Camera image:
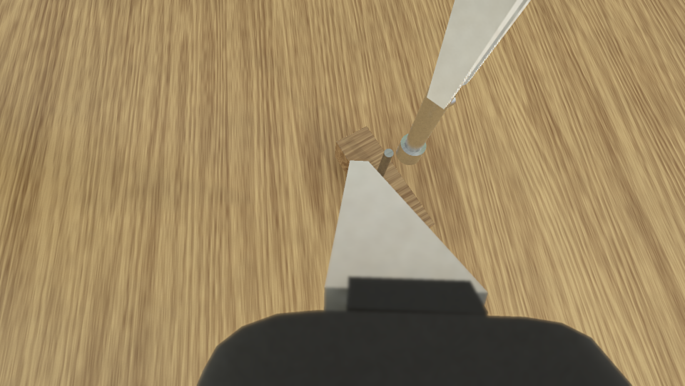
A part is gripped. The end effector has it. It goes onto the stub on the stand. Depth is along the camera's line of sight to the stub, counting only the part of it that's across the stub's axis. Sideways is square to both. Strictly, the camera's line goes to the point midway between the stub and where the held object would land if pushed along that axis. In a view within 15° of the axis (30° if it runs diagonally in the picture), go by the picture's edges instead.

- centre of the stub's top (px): (388,152)
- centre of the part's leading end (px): (408,154)
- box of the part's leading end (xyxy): [396, 143, 420, 165]
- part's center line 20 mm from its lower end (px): (419,134)
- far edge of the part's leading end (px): (412,145)
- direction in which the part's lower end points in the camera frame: [-0.07, 0.37, 0.92]
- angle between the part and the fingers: 0.0°
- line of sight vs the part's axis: 32.4°
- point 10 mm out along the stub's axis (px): (392,144)
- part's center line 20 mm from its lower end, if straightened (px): (418,135)
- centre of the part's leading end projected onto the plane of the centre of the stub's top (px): (402,165)
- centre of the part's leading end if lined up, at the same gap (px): (393,141)
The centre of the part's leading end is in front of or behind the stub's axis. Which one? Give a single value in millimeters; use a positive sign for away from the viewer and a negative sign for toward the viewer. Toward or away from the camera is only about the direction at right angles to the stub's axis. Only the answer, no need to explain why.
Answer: -4
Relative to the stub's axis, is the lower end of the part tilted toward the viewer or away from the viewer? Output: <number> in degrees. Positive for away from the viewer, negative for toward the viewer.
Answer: -2.8
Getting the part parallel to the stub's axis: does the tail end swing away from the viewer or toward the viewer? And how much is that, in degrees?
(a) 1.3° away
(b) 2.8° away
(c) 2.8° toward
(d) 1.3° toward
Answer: c
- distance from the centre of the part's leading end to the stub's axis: 11 mm
